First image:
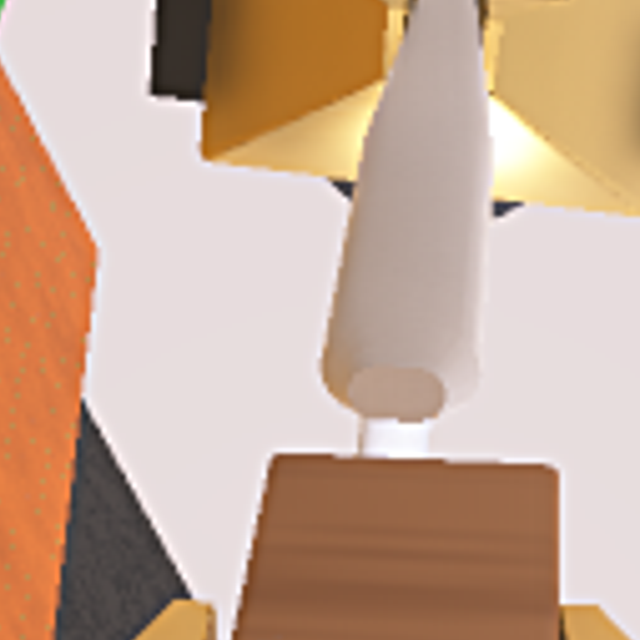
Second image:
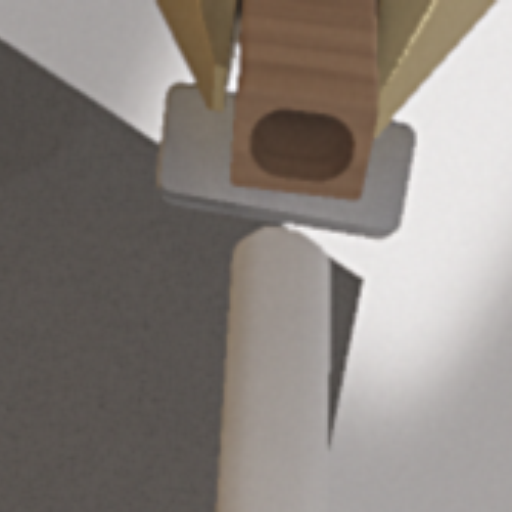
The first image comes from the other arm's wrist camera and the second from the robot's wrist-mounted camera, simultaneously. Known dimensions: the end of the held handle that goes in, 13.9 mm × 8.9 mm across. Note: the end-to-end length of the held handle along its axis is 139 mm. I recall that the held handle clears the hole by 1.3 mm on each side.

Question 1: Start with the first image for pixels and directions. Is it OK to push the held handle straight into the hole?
Not yet. Shift the held handle 3 mm right. Then push it straight in.
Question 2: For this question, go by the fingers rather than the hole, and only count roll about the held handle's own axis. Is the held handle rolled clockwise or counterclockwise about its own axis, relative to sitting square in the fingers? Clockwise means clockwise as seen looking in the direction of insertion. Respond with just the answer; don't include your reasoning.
Clockwise
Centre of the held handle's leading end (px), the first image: (396, 394)
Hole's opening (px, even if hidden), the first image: (412, 551)
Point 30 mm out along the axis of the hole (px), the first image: (432, 354)
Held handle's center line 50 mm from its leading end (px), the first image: (428, 149)
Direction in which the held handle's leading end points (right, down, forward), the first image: [-0.07, 0.66, -0.75]
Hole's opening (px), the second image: (302, 146)
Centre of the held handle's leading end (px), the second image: (281, 243)
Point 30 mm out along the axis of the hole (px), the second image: (299, 279)
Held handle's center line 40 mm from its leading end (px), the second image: (274, 453)
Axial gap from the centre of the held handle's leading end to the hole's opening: 23 mm
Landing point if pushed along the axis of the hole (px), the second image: (285, 144)
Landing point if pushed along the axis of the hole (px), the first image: (377, 548)
